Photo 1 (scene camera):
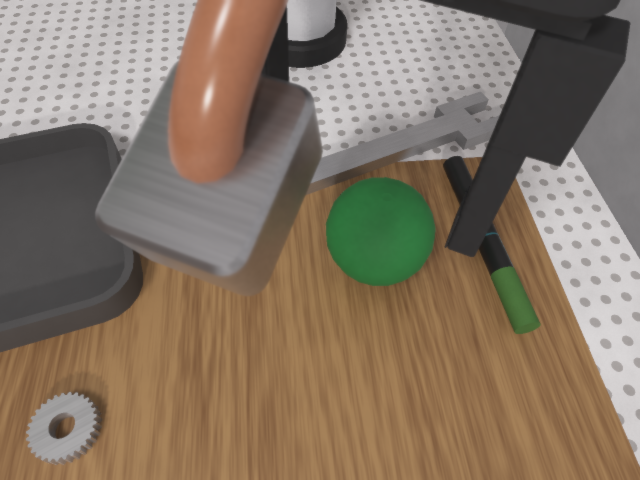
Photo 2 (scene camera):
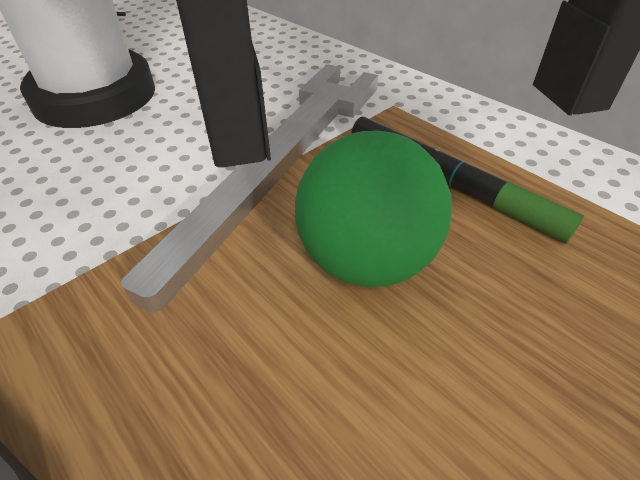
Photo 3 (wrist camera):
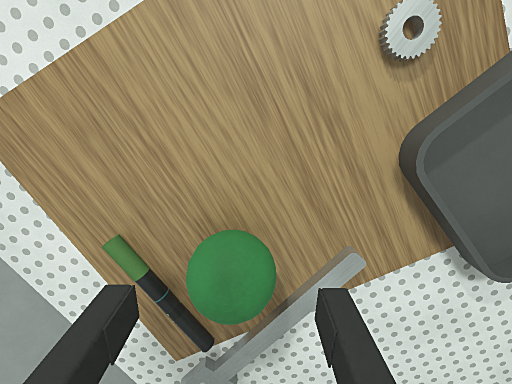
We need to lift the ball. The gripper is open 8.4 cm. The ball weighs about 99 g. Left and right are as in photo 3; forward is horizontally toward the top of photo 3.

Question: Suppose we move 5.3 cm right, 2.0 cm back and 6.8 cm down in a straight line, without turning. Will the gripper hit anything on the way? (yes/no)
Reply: yes
